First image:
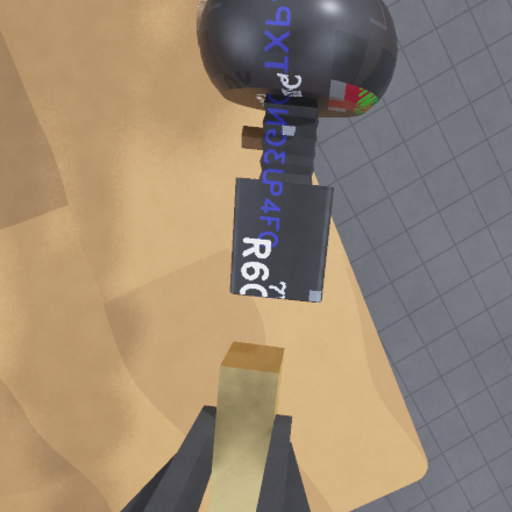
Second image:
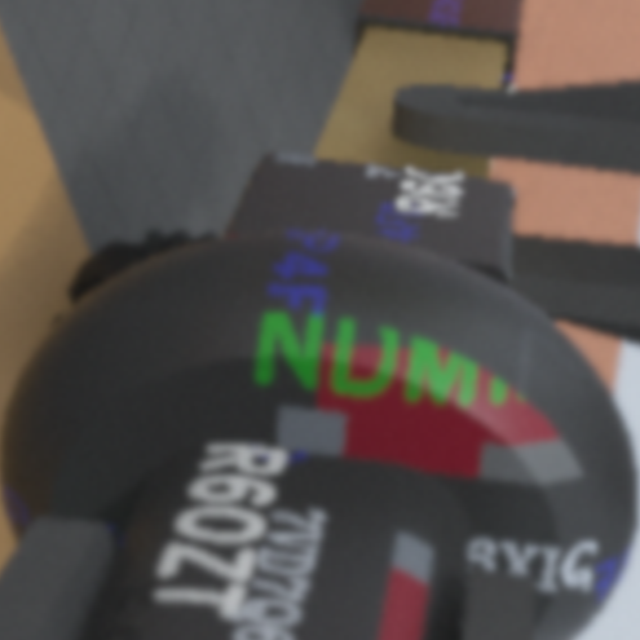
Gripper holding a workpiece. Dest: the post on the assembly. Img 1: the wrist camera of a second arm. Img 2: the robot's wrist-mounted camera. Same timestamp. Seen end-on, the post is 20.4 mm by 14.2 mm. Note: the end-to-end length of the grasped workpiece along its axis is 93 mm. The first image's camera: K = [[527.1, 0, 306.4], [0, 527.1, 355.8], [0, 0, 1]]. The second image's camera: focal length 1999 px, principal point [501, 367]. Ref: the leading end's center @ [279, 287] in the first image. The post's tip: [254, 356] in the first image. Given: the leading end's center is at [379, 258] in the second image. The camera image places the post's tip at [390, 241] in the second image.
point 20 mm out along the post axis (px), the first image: [262, 279]
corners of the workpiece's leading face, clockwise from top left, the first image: [245, 274], [321, 282], [321, 303], [228, 294]
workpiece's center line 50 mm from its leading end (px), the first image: [298, 58]
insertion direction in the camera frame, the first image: [-0.12, 0.94, 0.31]
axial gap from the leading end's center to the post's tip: 18.5 mm
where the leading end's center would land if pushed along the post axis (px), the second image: [394, 204]
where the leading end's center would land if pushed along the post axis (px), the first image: [271, 358]
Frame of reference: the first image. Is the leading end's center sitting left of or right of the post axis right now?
right
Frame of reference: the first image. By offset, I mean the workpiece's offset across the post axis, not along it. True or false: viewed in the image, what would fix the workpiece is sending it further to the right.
False
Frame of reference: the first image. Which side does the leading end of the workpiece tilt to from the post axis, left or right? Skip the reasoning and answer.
right
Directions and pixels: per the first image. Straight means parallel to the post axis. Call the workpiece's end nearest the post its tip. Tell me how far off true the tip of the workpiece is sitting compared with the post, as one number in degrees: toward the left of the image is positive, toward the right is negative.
-2°
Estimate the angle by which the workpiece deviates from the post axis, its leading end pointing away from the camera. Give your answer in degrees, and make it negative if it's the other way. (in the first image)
0
